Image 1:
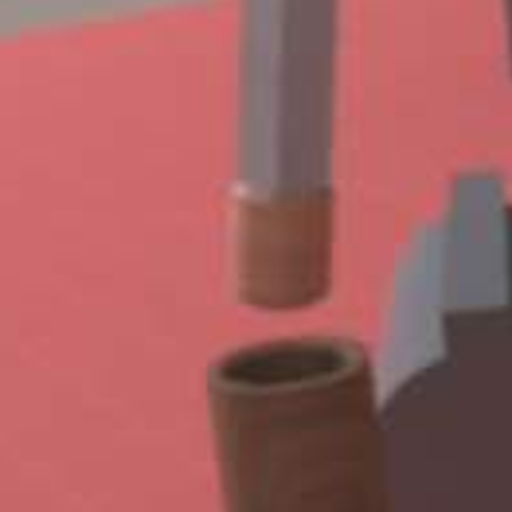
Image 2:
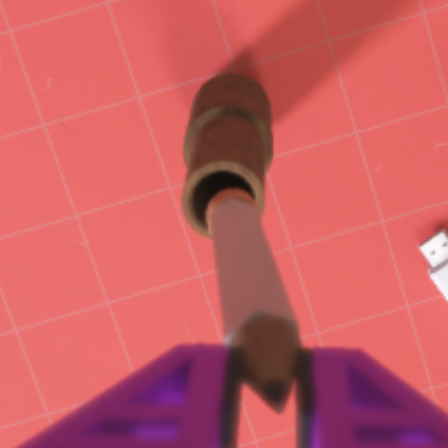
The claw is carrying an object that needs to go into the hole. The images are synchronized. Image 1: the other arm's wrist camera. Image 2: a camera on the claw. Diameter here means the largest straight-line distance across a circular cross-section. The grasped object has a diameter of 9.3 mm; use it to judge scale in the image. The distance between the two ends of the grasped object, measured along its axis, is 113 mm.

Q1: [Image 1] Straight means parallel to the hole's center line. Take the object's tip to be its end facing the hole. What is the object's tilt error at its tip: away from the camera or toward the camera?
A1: The tip is off by 2° away from the camera.
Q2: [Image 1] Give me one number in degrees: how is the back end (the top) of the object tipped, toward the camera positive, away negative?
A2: +2°
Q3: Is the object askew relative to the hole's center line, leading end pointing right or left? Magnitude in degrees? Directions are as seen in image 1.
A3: Left, 9°
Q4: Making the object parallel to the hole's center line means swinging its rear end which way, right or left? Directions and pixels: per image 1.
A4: Left
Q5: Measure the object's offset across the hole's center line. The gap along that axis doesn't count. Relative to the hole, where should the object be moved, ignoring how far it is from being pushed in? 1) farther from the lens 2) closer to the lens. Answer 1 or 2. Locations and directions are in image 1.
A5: 1
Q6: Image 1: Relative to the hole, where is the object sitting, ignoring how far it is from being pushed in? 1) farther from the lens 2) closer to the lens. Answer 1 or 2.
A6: 2
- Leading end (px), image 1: (280, 298)
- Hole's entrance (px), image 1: (287, 361)
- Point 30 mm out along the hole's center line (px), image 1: (247, 43)
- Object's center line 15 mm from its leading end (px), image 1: (285, 138)
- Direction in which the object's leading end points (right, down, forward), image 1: [-0.06, 0.96, 0.28]
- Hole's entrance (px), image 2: (223, 201)
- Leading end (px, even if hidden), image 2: (232, 213)
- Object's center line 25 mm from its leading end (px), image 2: (238, 237)
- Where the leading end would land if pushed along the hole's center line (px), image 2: (233, 202)
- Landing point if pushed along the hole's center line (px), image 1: (289, 367)
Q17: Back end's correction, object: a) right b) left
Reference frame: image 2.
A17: b
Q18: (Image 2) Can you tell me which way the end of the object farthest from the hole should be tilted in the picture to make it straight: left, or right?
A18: Left
